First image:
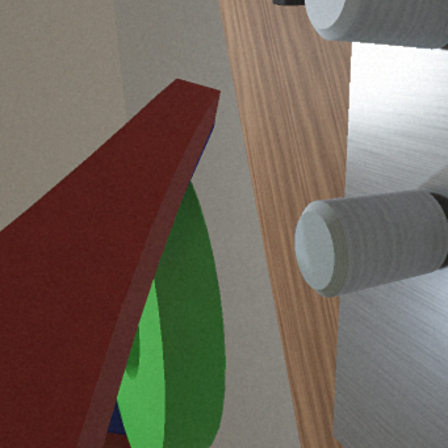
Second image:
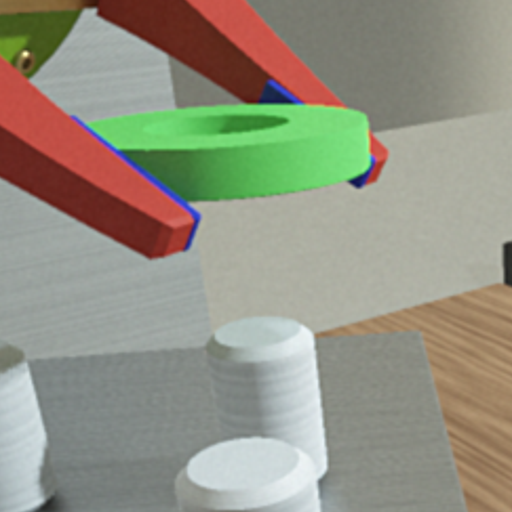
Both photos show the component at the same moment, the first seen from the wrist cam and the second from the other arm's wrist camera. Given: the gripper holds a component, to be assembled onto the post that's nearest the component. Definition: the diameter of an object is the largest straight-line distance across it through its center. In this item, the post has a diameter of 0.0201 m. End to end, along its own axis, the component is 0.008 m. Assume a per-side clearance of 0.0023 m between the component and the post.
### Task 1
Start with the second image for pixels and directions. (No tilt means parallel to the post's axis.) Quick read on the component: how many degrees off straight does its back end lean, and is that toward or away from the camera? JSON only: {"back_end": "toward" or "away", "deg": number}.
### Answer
{"back_end": "away", "deg": 3}
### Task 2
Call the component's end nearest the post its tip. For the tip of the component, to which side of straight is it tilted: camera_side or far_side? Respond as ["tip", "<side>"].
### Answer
["tip", "camera_side"]
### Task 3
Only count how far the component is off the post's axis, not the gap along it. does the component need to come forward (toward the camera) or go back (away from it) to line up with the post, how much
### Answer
forward, 1.5 mm
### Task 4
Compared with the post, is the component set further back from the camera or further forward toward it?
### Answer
Further back
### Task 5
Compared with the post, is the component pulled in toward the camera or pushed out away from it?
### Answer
Pushed out
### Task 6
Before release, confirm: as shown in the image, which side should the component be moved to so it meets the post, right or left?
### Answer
Right
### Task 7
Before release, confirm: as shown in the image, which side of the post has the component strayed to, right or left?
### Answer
Left
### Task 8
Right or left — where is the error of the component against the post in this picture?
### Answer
Left
